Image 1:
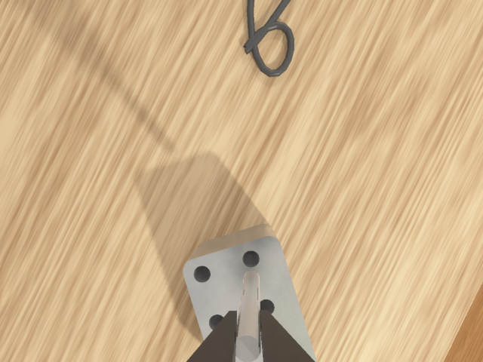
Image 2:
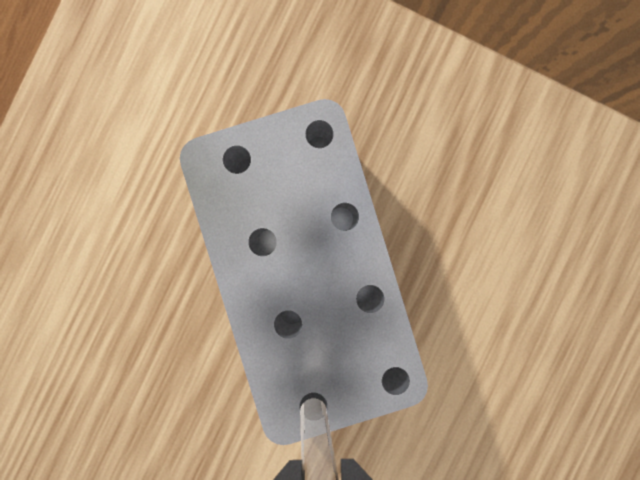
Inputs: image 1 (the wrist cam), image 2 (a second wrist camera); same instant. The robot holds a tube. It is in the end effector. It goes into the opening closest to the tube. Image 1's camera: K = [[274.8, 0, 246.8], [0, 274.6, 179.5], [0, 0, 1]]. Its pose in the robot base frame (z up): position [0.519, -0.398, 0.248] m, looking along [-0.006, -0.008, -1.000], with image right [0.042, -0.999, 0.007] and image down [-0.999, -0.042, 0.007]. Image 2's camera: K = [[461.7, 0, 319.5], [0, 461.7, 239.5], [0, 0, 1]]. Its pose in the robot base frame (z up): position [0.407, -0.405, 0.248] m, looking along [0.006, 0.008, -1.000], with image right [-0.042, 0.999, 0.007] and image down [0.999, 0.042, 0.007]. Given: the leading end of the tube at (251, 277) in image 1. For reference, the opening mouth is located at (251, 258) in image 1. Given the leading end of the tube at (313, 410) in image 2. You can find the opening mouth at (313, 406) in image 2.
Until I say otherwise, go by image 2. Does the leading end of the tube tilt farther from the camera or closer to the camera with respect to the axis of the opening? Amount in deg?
0°
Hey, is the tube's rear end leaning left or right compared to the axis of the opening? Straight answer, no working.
Right
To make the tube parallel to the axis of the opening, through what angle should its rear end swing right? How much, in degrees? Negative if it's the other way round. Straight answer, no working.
-3
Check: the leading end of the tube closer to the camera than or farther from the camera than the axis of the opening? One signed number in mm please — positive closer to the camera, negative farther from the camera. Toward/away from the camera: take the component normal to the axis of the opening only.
5
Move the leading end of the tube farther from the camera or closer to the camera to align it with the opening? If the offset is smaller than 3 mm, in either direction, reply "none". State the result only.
Farther
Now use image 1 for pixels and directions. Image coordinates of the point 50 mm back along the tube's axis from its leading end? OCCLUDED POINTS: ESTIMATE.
(248, 325)
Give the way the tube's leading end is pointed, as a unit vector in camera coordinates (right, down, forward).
[0.04, -0.01, 1.00]
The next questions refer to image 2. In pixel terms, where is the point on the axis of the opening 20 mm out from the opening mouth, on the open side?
(313, 429)
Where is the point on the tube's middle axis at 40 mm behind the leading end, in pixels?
(319, 471)
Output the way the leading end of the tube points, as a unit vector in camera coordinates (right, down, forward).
[-0.05, -0.01, 1.00]
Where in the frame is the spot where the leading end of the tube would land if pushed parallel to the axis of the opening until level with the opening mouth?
(313, 393)
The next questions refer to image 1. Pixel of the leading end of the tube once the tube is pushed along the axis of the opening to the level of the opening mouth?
(251, 267)
